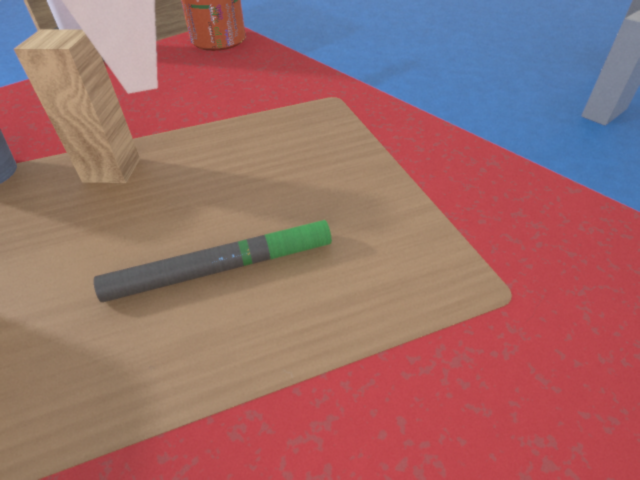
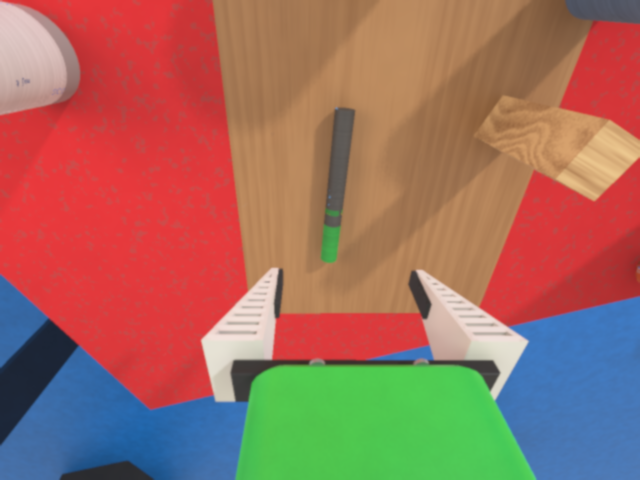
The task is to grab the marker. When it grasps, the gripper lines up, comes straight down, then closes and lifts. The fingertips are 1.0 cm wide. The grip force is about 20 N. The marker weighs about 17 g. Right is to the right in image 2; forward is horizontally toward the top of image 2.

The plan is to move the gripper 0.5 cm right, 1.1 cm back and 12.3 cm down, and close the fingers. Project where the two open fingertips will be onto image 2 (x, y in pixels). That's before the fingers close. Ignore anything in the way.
[300, 197] and [374, 199]

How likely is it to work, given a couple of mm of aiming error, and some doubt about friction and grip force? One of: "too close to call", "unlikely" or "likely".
unlikely
